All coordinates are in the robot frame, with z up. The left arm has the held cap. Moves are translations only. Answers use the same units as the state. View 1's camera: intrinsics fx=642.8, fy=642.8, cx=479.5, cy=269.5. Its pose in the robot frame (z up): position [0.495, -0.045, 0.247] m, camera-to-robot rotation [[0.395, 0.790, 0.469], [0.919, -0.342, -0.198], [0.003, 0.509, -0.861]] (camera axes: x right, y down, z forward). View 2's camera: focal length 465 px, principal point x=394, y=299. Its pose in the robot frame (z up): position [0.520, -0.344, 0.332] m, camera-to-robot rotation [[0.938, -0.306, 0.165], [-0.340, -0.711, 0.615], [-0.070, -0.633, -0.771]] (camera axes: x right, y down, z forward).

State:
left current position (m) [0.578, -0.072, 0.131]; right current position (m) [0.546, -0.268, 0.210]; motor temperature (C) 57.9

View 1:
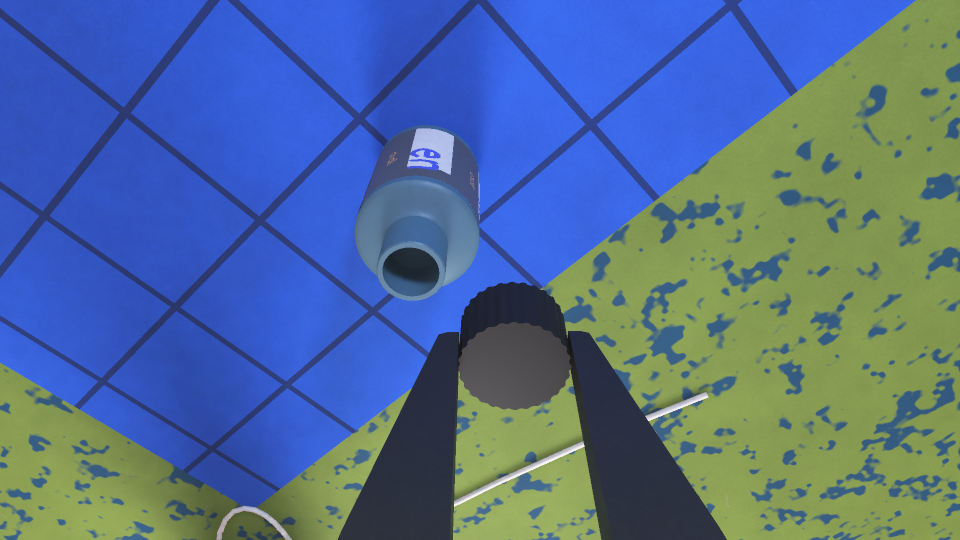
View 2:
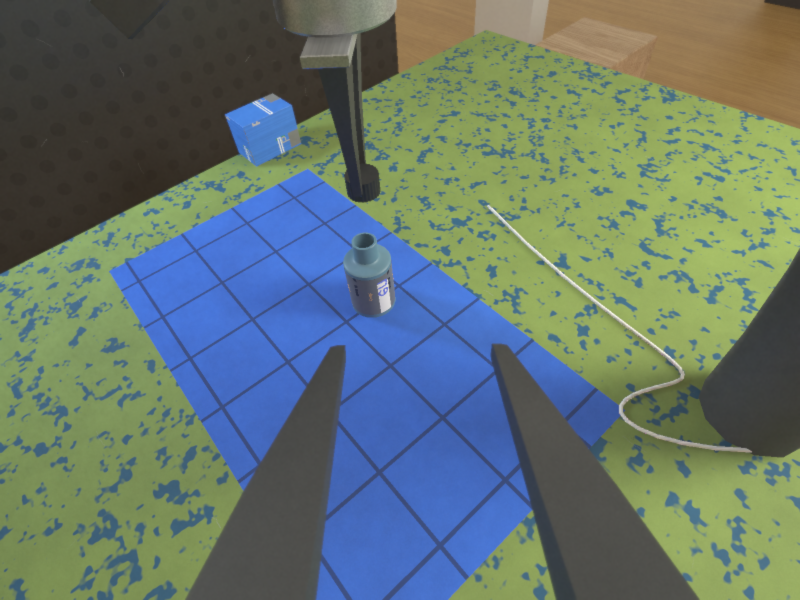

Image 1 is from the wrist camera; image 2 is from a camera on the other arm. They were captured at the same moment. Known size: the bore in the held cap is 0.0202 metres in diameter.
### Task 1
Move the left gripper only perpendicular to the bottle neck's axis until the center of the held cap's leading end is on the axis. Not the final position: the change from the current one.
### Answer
[-0.011, -0.024, 0.000]

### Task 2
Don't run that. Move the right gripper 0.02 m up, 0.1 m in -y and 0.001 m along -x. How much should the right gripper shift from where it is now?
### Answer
[-0.001, -0.100, 0.020]
